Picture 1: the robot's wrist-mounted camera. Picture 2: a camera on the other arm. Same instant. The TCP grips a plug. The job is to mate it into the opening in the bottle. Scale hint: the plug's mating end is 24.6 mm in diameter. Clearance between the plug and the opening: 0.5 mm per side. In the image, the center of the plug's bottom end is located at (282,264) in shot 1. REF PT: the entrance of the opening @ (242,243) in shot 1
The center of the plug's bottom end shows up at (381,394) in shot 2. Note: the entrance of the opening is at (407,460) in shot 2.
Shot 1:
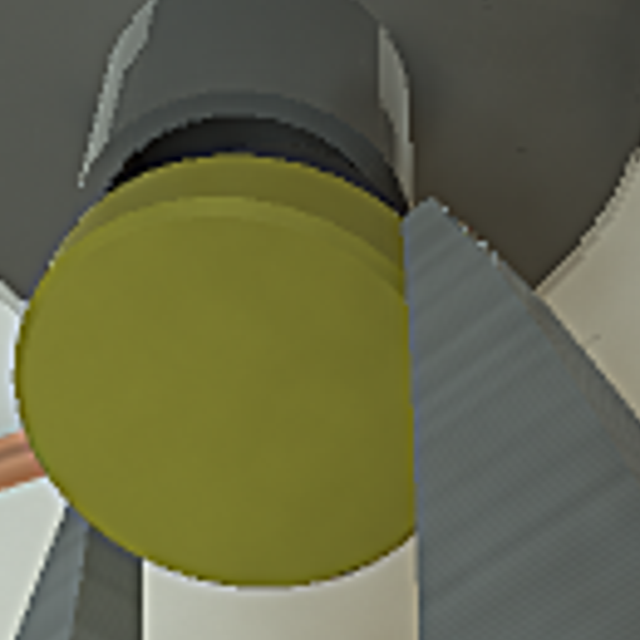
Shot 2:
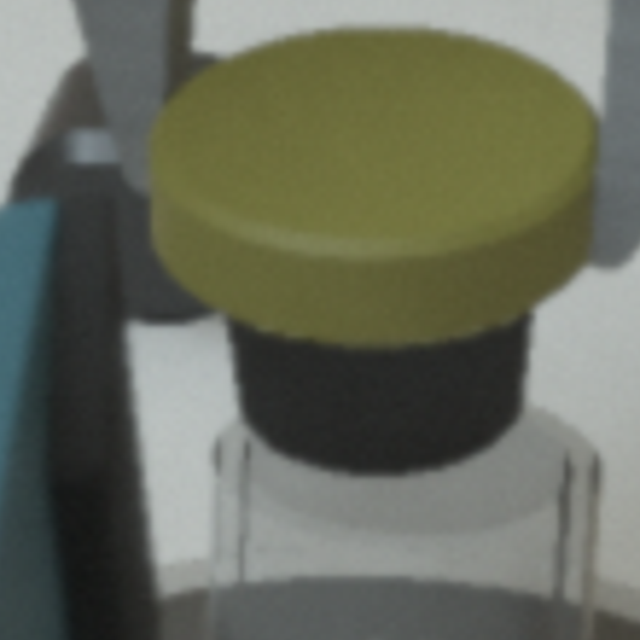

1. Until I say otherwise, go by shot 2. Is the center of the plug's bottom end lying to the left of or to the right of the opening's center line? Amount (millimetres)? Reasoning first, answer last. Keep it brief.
Leading end at (381,394), opening at (407,460)
Gap along the axis ≈ 4.1 mm
Pushed straight in, it lands at (378,441)
Its miss has a component of 29.4 px left
Scale that way ≈ 12.84 px/mm
Offset = 29.4 / 12.84 = 2.3 mm
Final answer: 2.3 mm left
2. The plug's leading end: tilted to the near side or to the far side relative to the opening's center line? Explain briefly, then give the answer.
If it were straight, the plug would be seen about 65° from end-on
It's seen about 56° from end-on
Its back end leans 65 - 56 = 9° to the near side, so its leading end points to the far side
Final answer: far side
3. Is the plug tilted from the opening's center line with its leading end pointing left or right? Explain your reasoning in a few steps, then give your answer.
Leading end at (381,394)
20 mm back along its center line: (377,172)
If it were straight, that would be at (391,155)
The difference has a component of 13.8 px left
At about 13.15 px/mm, that's 13.8 / 13.15 = 1.0 mm
Its back end leans asin(1.0 / 20) = 3° that way, so its leading end points right
Final answer: right
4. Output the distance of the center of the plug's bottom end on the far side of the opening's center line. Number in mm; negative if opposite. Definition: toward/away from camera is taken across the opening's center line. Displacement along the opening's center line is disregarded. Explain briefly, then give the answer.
Shot 2: leading end at (381,394), opening at (407,460)
Shot 1: leading end at (282,264), opening at (242,243)
Let g be the gap along the axis, d the offset away from shot 2's camera, and s the offset to the right in shot 2
s ≈ -2.3 mm
In shot 2 it looks 5.0 mm out along the axis: 0.9 g + 0.43 d = 5.0
In shot 1 it looks 3.7 mm across the axis (right is positive): 0.93 d - 0.37 s = 3.7
Solving: g = 4.1 mm, d = 3.1 mm
Final answer: 3.1
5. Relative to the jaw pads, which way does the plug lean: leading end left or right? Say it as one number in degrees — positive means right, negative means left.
0
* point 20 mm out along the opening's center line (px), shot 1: (227,384)
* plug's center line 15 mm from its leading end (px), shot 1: (254,352)
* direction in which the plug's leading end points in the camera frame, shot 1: [0.17, -0.53, 0.83]
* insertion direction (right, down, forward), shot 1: [0.06, -0.63, 0.77]
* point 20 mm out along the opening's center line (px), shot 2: (418,221)
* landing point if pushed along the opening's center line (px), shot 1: (284,237)
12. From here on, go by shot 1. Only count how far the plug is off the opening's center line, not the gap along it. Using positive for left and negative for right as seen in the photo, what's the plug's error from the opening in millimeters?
-3.7 mm
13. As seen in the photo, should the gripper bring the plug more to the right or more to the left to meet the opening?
It should bring it more to the left.
